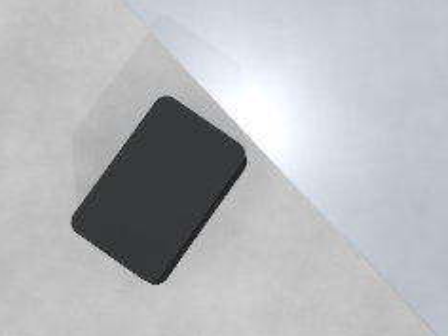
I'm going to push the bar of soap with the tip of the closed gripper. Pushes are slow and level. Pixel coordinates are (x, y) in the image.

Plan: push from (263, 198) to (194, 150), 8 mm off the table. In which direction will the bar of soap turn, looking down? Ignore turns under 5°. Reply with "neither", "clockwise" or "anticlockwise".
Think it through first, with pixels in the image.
In the image, it goes mostly left.
The center of mass is at (161, 191).
The push's line passes above the center of mass.
Pushing left, above the center of mass, turns it counterclockwise.
Answer: anticlockwise
